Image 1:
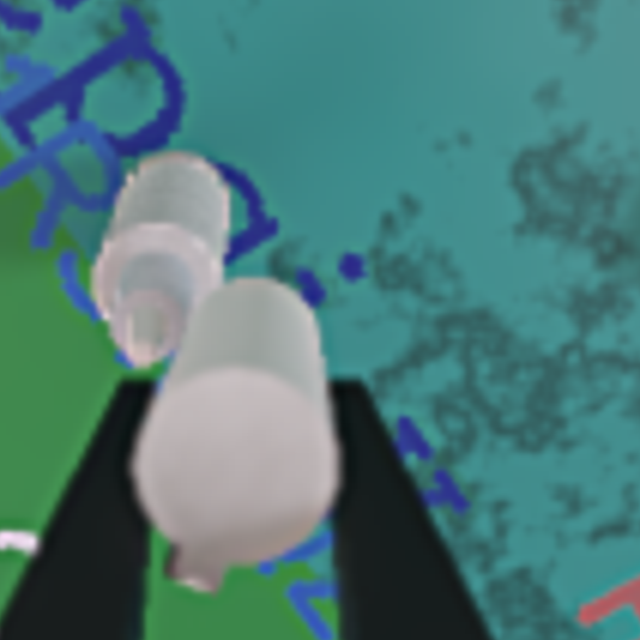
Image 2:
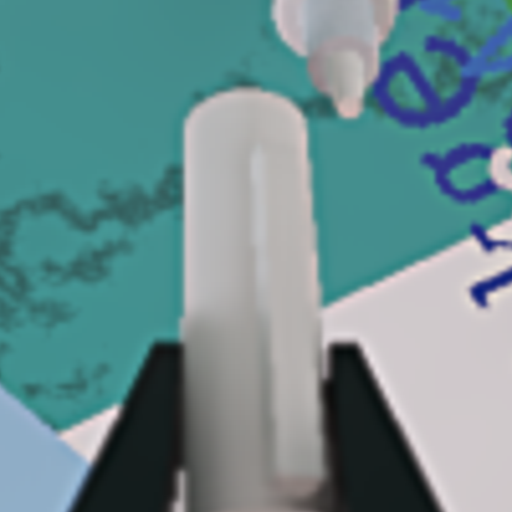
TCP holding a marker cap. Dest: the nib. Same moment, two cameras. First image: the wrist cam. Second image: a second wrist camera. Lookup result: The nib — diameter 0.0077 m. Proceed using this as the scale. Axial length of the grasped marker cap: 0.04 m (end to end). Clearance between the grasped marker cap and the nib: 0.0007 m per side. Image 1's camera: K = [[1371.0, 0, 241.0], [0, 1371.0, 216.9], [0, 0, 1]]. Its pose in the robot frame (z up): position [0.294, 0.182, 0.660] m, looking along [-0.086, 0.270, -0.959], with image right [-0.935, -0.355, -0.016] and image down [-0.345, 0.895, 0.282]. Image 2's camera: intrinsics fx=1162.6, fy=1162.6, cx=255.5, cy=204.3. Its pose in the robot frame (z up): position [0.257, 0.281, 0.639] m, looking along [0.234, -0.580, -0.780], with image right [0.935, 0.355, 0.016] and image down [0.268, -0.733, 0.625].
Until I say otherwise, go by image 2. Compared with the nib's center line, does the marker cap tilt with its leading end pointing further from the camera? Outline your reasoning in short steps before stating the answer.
If it were straight, the marker cap would be seen about 35° from end-on
It's seen about 47° from end-on
Its rear end leans 47 - 35 = 12° further from the camera, so its leading end points nearer to the camera
Answer: No
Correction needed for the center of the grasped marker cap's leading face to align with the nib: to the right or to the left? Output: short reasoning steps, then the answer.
Leading end at (245,130), nib at (349,107)
Gap along the axis ≈ 1.2 mm
Pushed straight on, it lands at (245,123)
Its miss has a component of 105.0 px to the left
Scale that way ≈ 10.74 px/mm
Offset = 105.0 / 10.74 = 9.8 mm
Answer: Right
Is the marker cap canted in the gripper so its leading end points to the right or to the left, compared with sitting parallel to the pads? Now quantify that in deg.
Left, 2°
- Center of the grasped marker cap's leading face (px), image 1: (253,341)
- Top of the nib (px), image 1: (141,354)
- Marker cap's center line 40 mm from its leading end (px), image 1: (236,466)
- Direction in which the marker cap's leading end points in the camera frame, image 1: [0.03, -0.09, 1.00]
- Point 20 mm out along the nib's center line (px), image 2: (369,248)
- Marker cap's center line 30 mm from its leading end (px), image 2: (255,416)
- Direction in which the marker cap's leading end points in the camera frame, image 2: [-0.03, -0.77, 0.64]
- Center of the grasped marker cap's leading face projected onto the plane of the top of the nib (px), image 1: (253,336)
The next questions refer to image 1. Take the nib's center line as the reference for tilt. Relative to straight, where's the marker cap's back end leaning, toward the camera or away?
It's leaning toward the camera.
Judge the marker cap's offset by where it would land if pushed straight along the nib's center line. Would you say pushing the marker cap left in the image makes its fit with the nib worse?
No
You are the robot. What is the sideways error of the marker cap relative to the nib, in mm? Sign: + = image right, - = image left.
+9.4 mm
